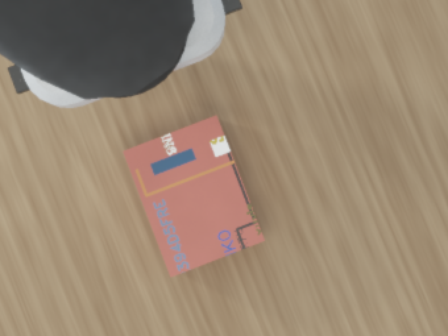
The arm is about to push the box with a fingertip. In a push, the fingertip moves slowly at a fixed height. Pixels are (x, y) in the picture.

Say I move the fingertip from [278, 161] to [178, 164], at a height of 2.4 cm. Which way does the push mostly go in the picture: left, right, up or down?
left

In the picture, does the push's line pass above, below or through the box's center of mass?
Above it

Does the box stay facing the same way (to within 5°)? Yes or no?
No
